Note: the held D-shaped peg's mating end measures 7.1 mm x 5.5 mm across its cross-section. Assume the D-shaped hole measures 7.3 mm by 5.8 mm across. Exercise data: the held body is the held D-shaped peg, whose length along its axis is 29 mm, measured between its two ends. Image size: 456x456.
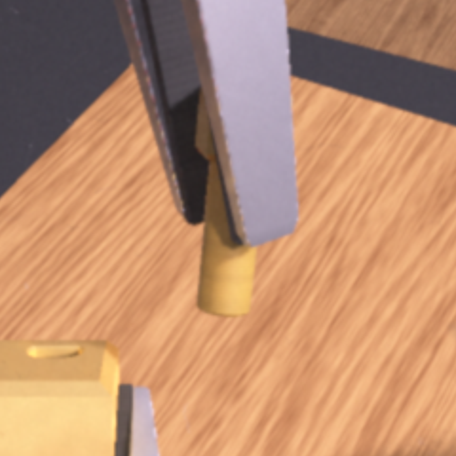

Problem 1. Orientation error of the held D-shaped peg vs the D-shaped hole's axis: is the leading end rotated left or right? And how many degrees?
5° left

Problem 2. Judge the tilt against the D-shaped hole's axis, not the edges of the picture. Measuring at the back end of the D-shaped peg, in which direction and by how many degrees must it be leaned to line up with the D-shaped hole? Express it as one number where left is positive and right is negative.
+5°

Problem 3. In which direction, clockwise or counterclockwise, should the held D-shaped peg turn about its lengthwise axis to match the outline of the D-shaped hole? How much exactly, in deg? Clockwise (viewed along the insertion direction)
6° clockwise

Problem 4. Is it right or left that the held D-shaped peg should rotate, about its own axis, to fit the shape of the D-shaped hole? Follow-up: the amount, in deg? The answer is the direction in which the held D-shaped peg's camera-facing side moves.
6° left

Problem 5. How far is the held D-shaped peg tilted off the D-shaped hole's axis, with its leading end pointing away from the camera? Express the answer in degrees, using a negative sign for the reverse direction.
0

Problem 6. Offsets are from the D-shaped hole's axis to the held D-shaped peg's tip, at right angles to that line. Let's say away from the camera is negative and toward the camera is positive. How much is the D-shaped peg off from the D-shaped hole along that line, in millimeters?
+6 mm

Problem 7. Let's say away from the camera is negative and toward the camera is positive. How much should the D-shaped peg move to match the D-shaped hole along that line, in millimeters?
-6 mm
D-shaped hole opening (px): (55, 350)
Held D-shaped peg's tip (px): (222, 311)
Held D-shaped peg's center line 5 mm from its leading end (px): (226, 273)
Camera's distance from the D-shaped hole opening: 15.7 cm
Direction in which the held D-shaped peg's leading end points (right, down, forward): [-0.08, 0.95, 0.31]
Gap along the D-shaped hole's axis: 7 mm
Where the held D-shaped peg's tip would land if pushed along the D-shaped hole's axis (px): (221, 361)
